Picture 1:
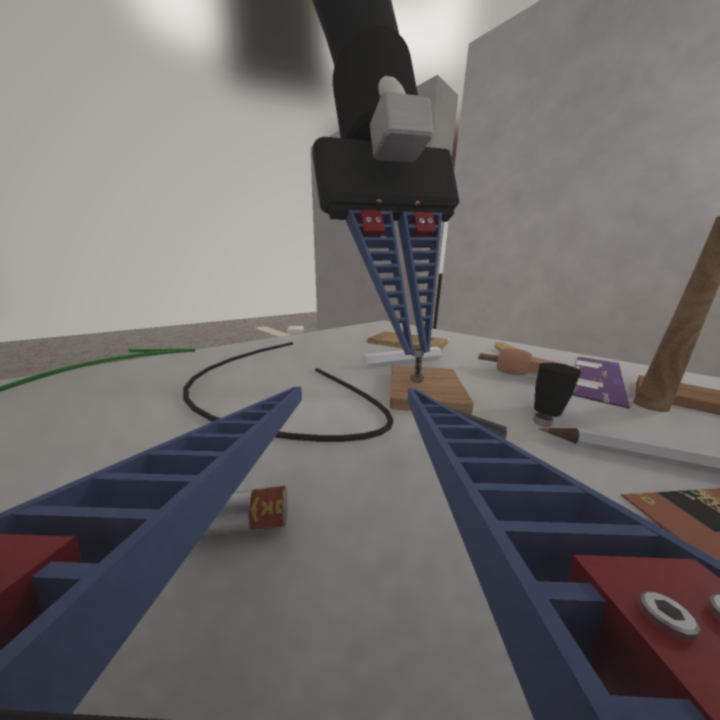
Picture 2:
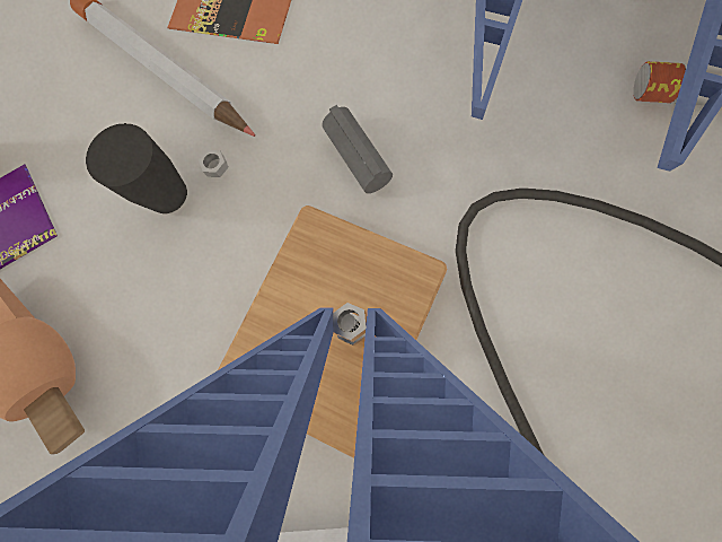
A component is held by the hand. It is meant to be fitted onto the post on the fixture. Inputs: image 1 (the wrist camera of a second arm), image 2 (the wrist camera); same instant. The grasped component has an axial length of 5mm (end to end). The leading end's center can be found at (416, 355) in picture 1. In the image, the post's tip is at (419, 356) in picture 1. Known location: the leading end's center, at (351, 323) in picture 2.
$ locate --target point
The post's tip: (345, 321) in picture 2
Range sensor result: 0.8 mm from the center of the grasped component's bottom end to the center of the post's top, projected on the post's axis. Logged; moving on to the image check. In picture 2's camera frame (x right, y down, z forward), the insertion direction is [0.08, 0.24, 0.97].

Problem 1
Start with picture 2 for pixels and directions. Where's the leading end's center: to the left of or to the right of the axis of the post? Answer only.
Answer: right

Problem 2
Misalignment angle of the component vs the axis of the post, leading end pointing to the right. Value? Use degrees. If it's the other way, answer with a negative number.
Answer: 4

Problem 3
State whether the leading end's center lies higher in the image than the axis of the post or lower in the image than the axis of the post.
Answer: lower

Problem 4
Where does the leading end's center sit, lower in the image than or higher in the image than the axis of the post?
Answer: lower
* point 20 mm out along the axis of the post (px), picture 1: (421, 332)
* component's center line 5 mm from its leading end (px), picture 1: (417, 349)
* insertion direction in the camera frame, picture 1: [-0.02, 0.94, 0.33]
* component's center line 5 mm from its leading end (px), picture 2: (348, 321)
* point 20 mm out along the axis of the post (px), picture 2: (337, 311)
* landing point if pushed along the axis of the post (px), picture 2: (352, 324)
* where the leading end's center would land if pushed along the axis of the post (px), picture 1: (416, 356)
